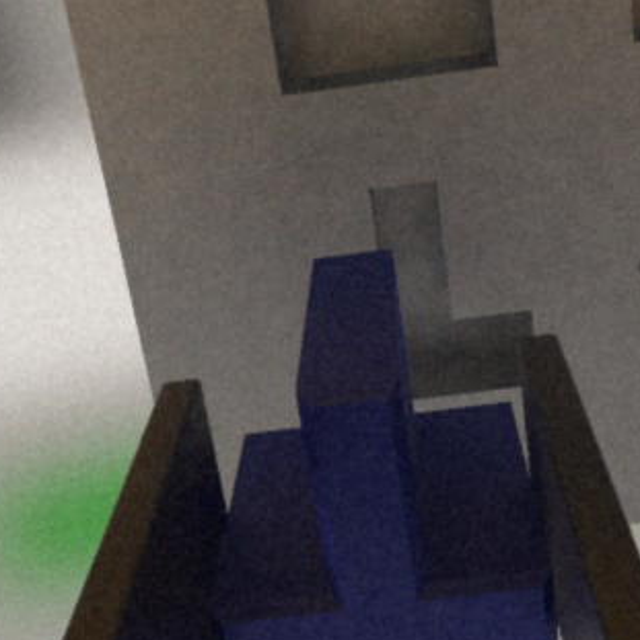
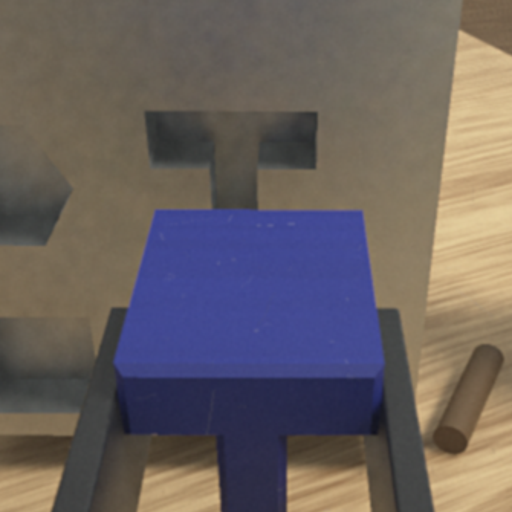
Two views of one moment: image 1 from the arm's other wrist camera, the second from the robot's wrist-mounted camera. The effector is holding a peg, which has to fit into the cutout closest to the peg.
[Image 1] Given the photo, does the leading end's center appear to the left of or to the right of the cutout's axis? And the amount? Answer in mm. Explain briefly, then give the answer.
Leading end at (371, 379), cutout at (416, 295)
Gap along the axis ≈ 34.0 mm
Pushed straight in, it lands at (371, 290)
Its miss has a component of 44.5 px left
Scale that way ≈ 6.96 px/mm
Offset = 44.5 / 6.96 = 6.4 mm
Answer: Left, 6.4 mm

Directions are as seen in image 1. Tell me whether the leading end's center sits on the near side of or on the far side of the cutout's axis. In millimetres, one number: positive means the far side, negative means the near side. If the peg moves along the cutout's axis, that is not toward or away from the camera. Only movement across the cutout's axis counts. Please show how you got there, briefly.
Image 1: leading end at (371, 379), cutout at (416, 295)
Image 2: leading end at (261, 292), cutout at (234, 189)
Let g be the gap along the axis, d the offset away from image 1's camera, and s the offset to the right in image 1
s ≈ -6.4 mm
In image 1 it looks 9.4 mm out along the axis: 0.32 g + 0.95 d + 0.05 s = 9.4
In image 2 it looks 16.3 mm out along the axis: 0.46 g - 0.89 d + 0.05 s = 16.3
Solving: g = 33.9 mm, d = -1.2 mm
Answer: -1.2
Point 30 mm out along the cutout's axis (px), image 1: (424, 373)
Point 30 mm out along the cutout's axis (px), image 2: (224, 270)
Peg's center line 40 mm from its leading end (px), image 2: (252, 461)
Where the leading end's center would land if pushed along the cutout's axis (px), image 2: (265, 197)

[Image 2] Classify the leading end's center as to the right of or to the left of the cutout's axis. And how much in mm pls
Right, 6.4 mm

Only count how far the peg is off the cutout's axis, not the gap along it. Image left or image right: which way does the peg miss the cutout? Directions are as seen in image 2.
Image right
